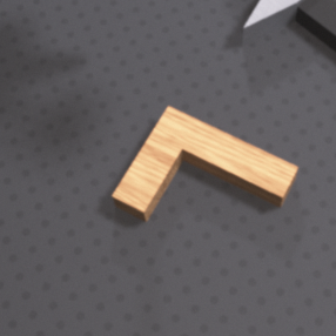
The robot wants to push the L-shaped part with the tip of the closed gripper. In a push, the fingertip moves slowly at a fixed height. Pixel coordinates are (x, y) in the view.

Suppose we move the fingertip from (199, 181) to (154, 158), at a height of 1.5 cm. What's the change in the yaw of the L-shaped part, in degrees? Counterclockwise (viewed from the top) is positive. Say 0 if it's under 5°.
-7
